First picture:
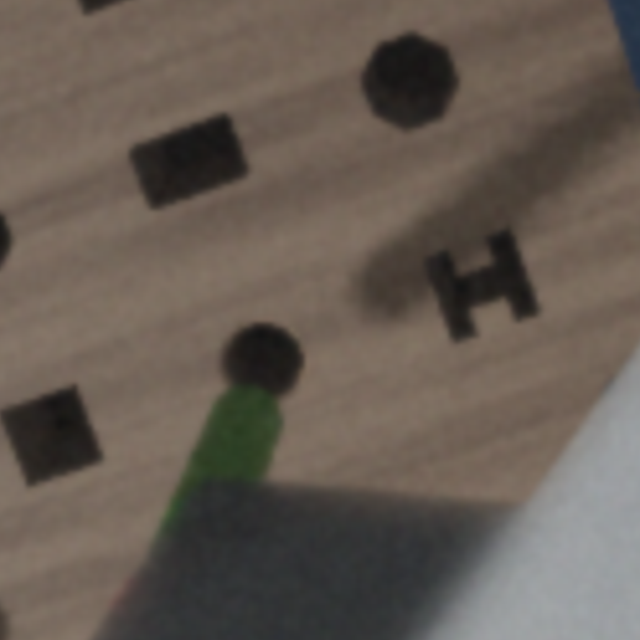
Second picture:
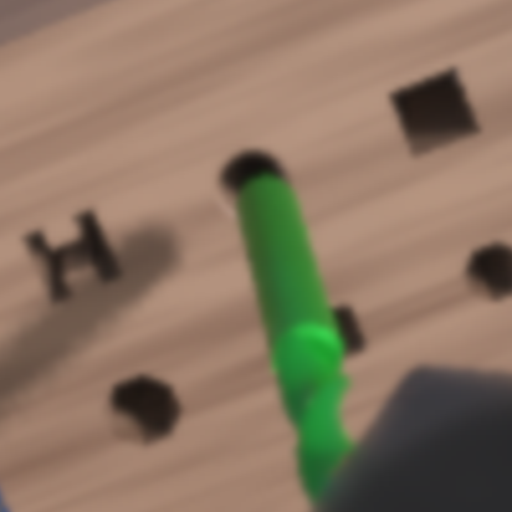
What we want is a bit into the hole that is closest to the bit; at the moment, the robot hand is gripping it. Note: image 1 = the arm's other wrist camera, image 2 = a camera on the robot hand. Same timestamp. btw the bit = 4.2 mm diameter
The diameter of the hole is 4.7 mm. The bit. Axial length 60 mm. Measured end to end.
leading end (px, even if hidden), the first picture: [246, 420]
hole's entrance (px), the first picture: [263, 362]
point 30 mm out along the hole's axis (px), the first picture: [227, 490]
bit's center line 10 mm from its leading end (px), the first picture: [230, 461]
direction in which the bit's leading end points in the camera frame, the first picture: [0.12, -0.31, 0.94]
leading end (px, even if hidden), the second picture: [266, 205]
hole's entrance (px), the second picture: [252, 185]
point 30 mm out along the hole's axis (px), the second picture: [283, 346]
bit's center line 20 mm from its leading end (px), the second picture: [296, 316]
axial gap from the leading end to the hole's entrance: 9 mm
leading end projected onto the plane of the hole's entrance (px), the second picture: [258, 164]
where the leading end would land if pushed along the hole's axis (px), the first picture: [256, 386]
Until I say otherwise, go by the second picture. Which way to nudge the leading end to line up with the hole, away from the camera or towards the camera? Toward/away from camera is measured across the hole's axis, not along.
away
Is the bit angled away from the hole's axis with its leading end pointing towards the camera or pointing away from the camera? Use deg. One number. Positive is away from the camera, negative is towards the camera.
-1
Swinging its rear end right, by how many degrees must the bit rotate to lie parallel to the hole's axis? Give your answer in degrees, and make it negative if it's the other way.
-1
